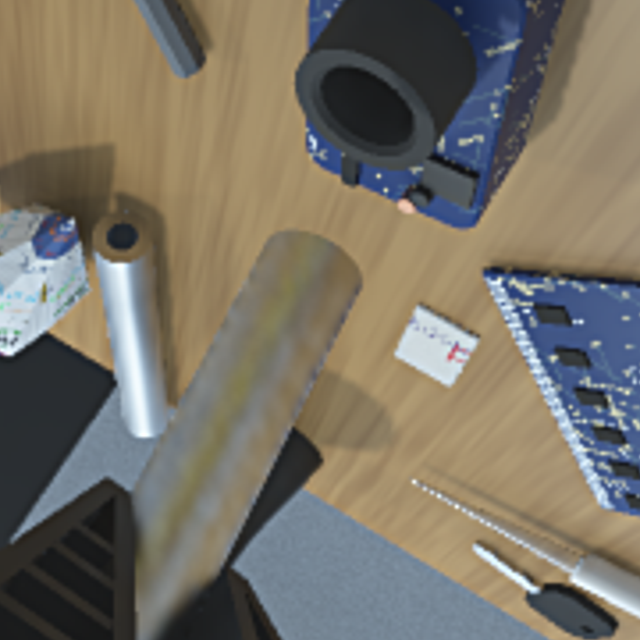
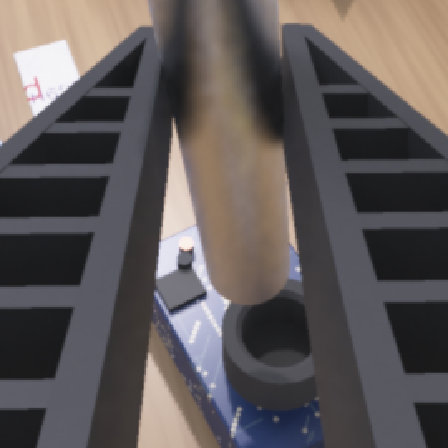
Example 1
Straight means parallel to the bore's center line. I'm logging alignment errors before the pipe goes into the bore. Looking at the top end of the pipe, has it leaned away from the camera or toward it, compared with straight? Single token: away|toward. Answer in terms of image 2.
toward

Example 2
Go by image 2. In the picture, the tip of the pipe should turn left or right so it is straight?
left

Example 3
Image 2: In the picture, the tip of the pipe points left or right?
right

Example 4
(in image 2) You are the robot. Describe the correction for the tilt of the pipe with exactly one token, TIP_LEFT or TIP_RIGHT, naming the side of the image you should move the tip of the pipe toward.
TIP_LEFT

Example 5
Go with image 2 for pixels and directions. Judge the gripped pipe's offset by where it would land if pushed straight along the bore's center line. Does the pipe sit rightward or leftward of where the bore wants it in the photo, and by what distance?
Leftward, 6.7 mm

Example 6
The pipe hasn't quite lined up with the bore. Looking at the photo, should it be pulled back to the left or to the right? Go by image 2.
It should be pulled back to the right.

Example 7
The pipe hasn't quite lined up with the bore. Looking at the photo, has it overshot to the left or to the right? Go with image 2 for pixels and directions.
It has overshot to the left.
